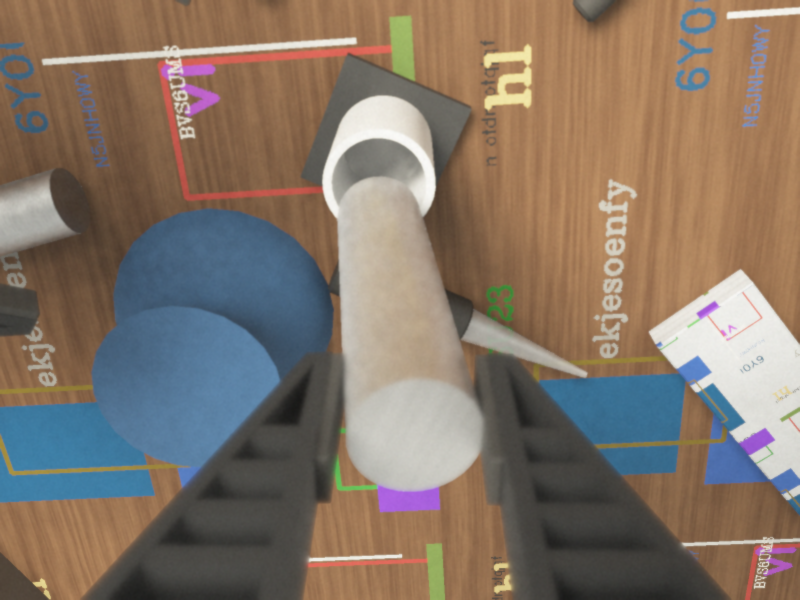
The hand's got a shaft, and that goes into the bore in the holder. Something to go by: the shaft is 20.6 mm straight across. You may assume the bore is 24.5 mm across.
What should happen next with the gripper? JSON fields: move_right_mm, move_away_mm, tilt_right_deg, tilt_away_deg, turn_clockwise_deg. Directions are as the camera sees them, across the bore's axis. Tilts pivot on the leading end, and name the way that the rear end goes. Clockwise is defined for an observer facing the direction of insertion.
{"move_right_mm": -1.0, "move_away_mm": -5.1, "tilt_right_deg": -6, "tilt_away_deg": -1, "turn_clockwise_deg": 0}
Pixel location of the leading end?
[379, 216]
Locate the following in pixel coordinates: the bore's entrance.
[378, 184]
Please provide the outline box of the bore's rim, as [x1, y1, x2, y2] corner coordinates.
[331, 137, 426, 229]
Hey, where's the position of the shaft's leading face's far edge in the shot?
[374, 254]
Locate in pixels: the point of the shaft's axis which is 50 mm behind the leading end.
[394, 311]
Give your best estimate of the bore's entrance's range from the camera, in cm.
20.4 cm
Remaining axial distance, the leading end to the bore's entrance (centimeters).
0.93 cm
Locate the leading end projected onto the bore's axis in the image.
[377, 196]
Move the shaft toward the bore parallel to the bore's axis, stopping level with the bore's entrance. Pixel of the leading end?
[380, 203]
